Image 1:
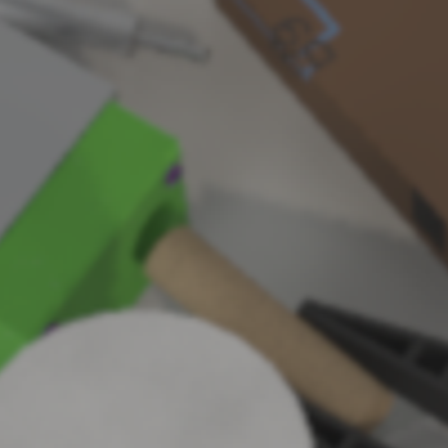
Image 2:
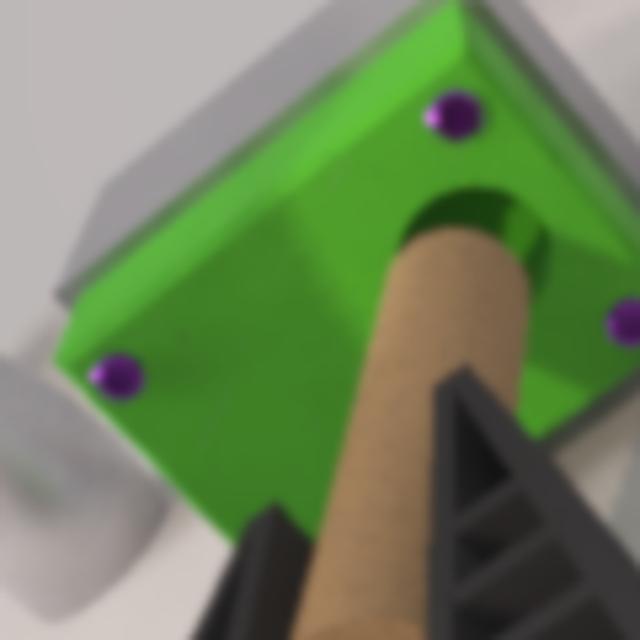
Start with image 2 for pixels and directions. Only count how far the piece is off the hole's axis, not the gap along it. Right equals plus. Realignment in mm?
2.2 mm
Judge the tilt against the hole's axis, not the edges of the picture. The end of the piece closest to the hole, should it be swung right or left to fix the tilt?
It should be swung left.
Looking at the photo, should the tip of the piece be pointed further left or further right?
It should be pointed further left.
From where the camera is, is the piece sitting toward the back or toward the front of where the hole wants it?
back
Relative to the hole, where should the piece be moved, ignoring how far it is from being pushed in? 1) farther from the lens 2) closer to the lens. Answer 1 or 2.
2
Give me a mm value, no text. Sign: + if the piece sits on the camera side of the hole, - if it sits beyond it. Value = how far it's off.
-1.2
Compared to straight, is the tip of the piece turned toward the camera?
Yes
